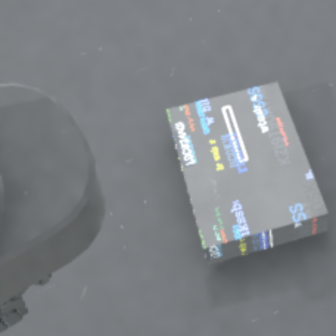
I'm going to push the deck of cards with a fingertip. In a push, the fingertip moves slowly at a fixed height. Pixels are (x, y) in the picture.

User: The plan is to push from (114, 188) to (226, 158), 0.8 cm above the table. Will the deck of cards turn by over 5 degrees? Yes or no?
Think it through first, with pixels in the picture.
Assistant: In the picture, it goes mostly right.
The center of mass is at (244, 168).
The push's line passes above the center of mass.
Pushing right, above the center of mass, turns it clockwise.
Answer: Yes
